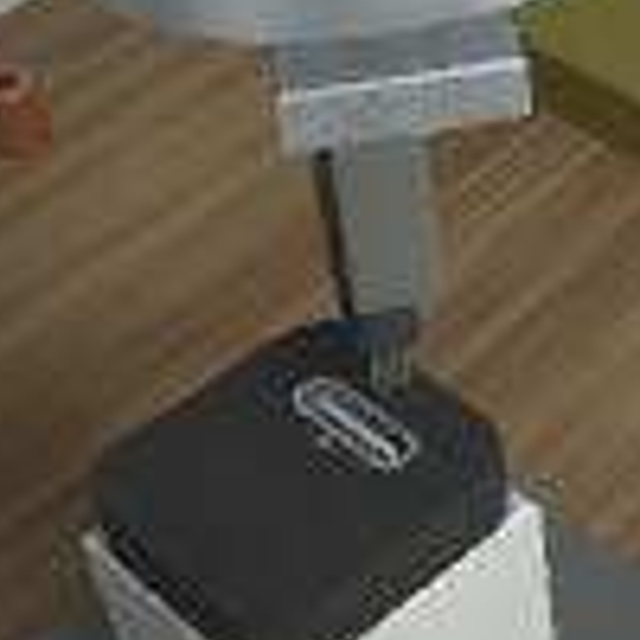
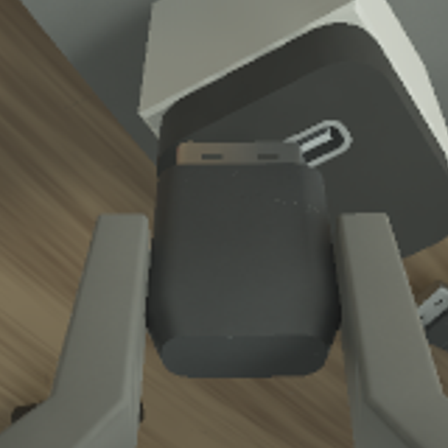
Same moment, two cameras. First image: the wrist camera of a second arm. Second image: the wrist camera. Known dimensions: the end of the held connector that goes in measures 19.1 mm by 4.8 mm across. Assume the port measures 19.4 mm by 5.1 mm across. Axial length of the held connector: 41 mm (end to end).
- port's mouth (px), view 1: (355, 422)
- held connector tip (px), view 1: (382, 342)
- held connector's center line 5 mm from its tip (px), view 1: (378, 316)
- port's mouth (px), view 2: (288, 158)
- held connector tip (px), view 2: (239, 153)
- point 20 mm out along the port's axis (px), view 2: (297, 242)
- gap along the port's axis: 6.1 mm
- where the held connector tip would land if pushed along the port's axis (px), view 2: (238, 130)
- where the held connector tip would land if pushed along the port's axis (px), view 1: (388, 372)
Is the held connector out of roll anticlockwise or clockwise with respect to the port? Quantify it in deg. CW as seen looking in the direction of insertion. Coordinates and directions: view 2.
clockwise, 31.7°
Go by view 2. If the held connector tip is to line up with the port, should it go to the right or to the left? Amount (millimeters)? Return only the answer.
right, 7.7 mm
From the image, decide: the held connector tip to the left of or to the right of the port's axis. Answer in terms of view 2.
left
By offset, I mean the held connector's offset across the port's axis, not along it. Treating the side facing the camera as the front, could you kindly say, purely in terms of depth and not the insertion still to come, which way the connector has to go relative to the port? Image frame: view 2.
Toward the back
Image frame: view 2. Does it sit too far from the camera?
No.
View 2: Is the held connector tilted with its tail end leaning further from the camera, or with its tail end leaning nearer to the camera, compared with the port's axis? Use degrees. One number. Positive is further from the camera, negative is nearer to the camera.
-0.7
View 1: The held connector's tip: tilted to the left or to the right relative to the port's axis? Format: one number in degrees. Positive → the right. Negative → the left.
-0.6
